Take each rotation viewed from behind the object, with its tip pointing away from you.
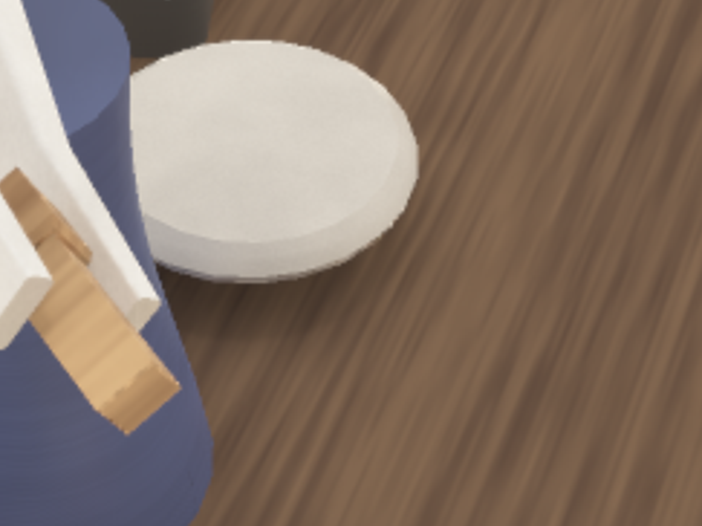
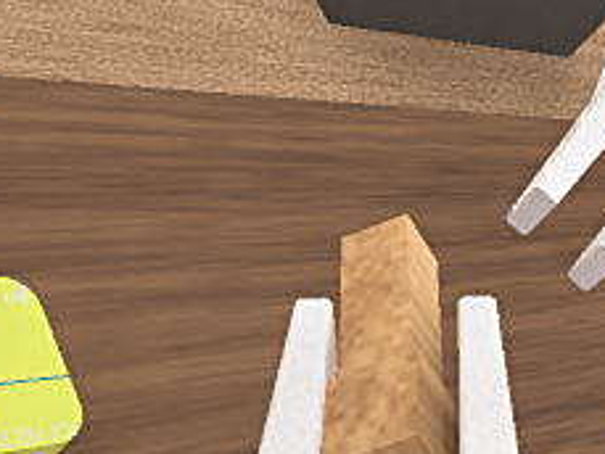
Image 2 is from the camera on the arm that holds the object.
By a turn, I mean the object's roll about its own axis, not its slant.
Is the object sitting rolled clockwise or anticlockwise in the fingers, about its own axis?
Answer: Anticlockwise

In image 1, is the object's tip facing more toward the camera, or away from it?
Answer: Toward
